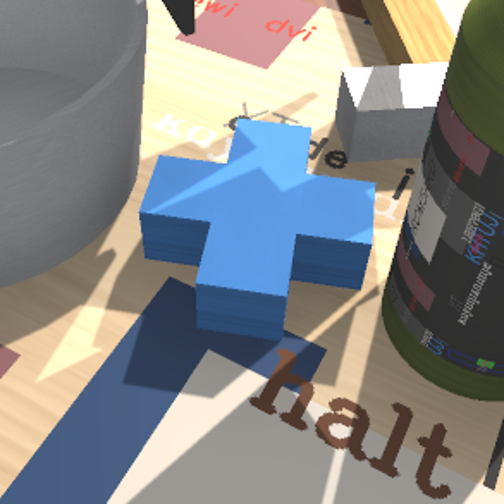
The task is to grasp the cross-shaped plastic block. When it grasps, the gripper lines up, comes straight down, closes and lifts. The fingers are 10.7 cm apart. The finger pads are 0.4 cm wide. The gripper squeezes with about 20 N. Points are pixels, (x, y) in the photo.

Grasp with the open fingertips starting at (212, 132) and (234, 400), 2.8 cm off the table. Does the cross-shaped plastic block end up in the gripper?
No.
